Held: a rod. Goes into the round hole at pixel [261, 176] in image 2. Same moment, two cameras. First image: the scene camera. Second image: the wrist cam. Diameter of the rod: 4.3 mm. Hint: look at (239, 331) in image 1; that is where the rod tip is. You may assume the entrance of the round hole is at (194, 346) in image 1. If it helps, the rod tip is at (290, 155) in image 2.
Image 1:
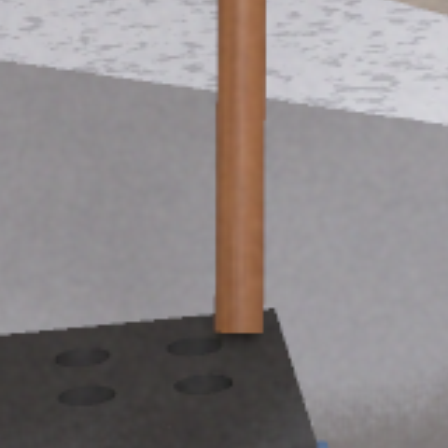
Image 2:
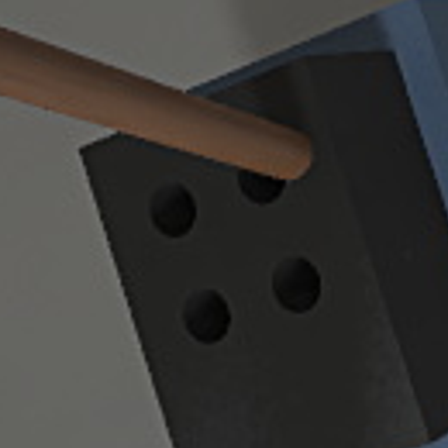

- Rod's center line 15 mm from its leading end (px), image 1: (240, 160)
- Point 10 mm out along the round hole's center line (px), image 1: (184, 238)
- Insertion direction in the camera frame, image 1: [0.12, 0.96, 0.27]
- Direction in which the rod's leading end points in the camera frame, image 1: [0.00, 1.00, 0.02]
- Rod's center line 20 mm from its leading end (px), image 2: (137, 105)
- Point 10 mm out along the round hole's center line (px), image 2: (185, 190)
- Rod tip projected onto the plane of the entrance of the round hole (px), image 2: (295, 154)
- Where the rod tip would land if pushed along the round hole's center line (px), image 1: (239, 339)
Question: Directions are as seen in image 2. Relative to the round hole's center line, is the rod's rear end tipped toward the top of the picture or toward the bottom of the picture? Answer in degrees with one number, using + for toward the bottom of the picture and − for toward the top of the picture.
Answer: -16
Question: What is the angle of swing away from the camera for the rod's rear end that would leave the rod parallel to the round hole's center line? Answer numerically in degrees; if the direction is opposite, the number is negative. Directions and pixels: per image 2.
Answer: 4
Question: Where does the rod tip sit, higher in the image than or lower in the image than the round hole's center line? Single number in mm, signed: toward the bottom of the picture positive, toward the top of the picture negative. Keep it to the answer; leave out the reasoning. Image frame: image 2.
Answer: -1.3
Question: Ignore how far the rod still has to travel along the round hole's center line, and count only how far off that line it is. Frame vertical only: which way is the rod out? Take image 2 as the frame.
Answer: Toward the top
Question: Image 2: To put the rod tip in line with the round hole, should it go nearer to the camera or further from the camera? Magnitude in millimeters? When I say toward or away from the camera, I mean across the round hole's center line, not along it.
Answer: 3.8 mm further
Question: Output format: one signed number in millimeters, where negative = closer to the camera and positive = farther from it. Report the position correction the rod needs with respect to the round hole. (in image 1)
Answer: -0.9
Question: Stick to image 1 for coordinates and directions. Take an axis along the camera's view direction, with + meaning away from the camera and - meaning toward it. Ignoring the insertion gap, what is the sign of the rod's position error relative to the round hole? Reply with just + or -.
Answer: +
